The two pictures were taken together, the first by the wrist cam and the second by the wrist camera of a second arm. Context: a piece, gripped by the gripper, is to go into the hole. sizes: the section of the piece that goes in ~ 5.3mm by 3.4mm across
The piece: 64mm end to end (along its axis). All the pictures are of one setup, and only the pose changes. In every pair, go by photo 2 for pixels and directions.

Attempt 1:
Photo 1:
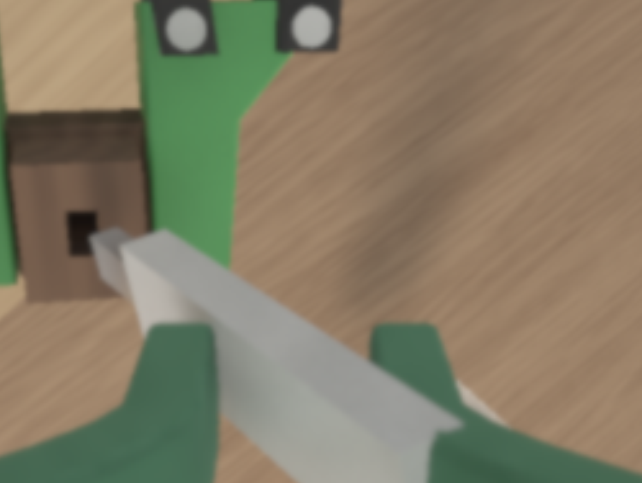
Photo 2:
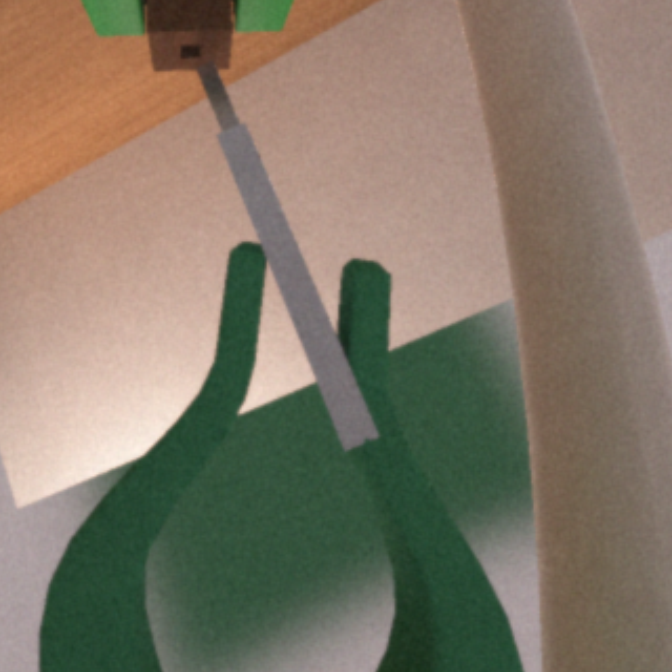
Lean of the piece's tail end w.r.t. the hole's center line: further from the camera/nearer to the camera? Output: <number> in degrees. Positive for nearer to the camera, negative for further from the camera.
-1

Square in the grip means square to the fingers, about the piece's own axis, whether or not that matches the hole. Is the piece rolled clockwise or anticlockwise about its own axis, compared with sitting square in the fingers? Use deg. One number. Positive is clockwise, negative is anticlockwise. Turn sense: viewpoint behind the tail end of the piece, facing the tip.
-10
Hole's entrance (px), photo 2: [190, 51]
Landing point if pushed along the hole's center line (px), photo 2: [206, 54]

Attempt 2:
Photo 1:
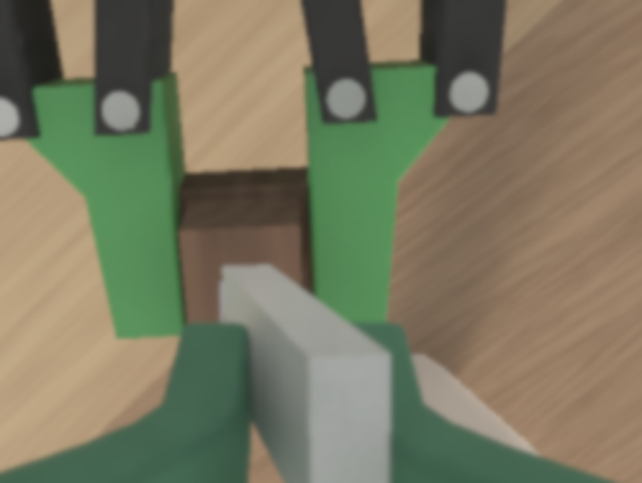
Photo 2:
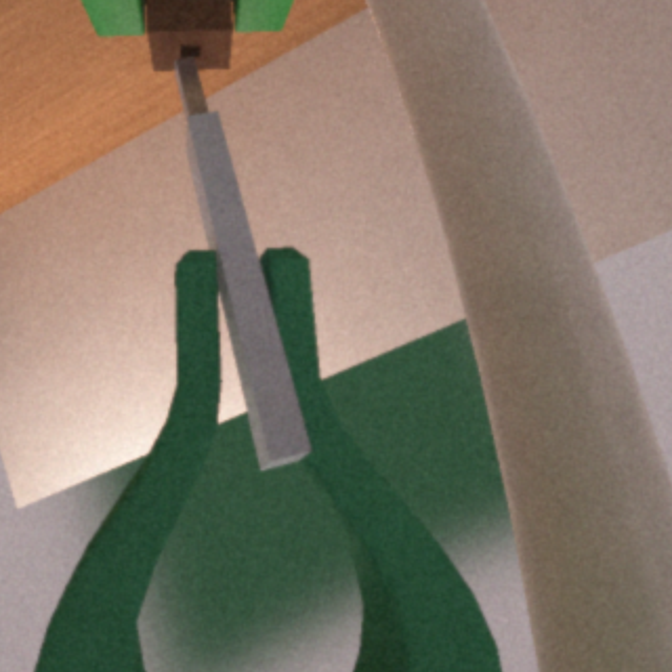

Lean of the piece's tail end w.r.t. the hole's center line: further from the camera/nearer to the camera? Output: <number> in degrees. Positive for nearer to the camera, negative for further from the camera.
+10

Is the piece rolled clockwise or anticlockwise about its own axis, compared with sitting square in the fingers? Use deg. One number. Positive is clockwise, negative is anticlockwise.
-1
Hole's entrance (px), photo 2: [190, 51]
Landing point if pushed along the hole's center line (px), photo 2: [184, 52]
